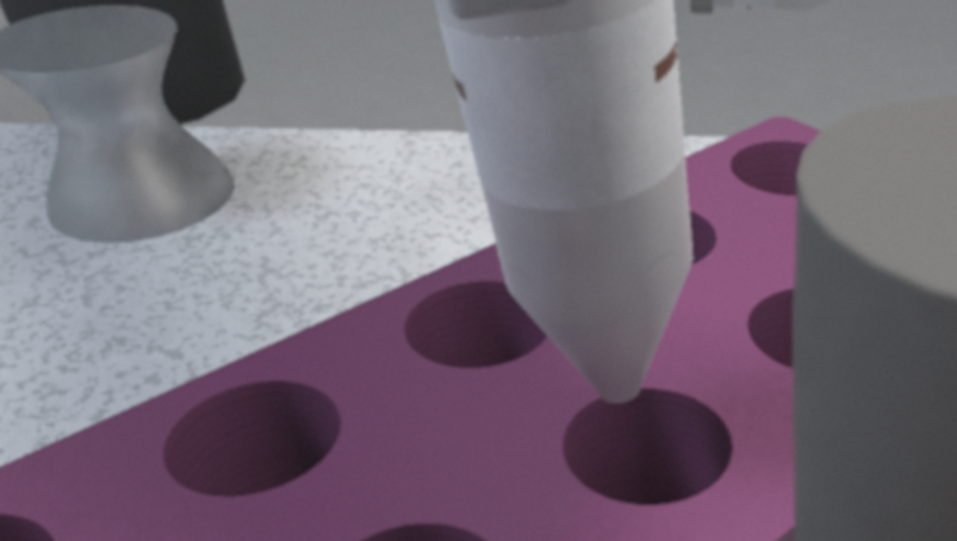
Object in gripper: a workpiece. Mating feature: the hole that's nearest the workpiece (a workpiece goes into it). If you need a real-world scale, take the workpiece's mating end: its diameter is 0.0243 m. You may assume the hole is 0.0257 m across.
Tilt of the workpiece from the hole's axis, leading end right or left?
right
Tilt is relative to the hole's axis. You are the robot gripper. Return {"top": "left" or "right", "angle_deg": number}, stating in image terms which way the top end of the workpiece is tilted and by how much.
{"top": "left", "angle_deg": 7}
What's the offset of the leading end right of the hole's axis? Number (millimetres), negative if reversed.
-4.2
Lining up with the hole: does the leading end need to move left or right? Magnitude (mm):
right, 4.2 mm
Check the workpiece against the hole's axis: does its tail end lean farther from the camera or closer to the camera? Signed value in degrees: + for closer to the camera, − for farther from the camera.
1
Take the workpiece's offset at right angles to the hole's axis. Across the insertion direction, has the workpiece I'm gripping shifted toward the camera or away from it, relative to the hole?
It has shifted away from the camera.
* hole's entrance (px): (647,442)
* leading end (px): (619,388)
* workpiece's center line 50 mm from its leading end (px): (561,40)
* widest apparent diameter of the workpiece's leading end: 42 px
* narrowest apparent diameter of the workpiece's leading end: 27 px
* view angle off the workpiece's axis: 49°
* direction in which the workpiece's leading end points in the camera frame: [0.11, 0.70, 0.70]
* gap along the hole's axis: 9.2 mm
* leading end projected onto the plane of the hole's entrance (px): (619,435)
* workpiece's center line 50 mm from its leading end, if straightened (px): (616,33)
